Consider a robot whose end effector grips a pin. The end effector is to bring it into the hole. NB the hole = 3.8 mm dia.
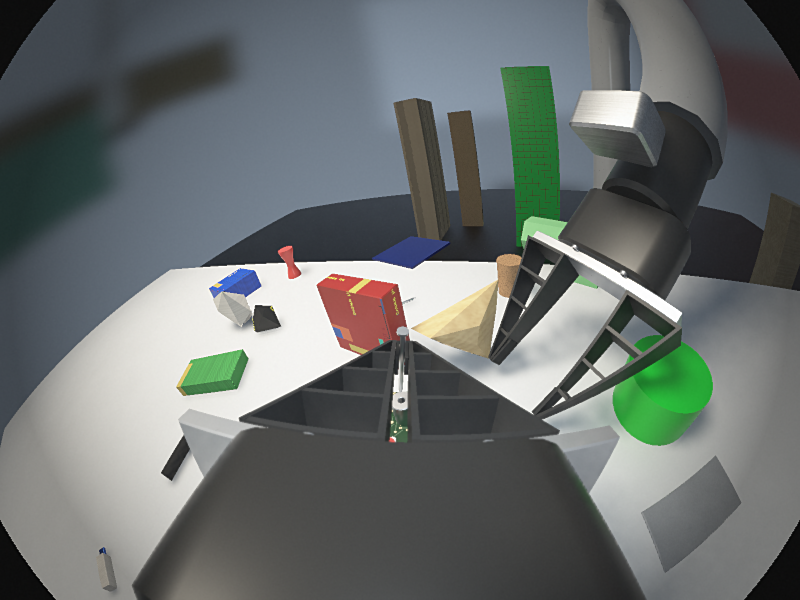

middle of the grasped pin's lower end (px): (400, 392)
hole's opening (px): (401, 400)
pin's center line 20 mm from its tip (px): (401, 369)
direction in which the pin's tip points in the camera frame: [-0.02, 0.79, 0.61]
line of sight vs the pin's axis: 34°
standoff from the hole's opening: 4 mm
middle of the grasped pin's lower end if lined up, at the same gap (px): (400, 395)
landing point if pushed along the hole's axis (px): (401, 396)

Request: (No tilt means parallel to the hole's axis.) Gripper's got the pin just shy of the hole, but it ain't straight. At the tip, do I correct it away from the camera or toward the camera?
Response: Toward

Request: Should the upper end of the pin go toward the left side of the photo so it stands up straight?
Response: Yes

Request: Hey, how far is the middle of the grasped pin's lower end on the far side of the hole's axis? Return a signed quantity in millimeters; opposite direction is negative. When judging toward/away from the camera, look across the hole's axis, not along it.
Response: 2

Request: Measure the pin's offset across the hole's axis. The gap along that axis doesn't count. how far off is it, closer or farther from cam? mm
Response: farther, 2 mm

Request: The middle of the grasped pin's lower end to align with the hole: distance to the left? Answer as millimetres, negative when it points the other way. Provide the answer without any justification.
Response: 1
